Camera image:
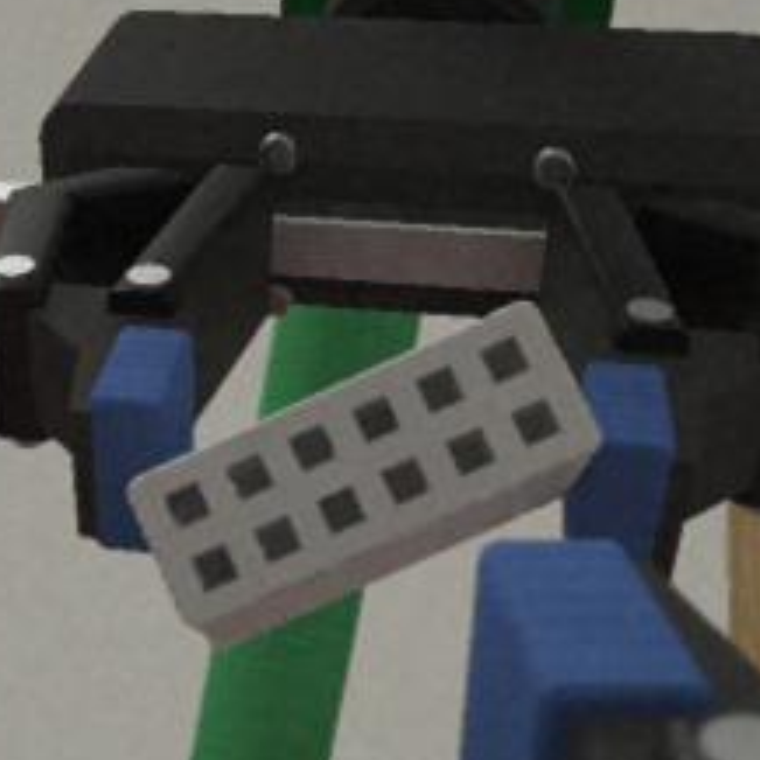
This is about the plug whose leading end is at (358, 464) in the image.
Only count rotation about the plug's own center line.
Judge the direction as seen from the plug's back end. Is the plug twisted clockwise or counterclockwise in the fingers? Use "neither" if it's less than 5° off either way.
Clockwise
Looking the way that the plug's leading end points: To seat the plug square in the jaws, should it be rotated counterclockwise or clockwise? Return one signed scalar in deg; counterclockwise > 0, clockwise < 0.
30
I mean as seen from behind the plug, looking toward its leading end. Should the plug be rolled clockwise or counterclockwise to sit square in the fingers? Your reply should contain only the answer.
Counterclockwise
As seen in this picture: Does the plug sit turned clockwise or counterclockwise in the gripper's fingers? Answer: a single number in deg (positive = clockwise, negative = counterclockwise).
-30
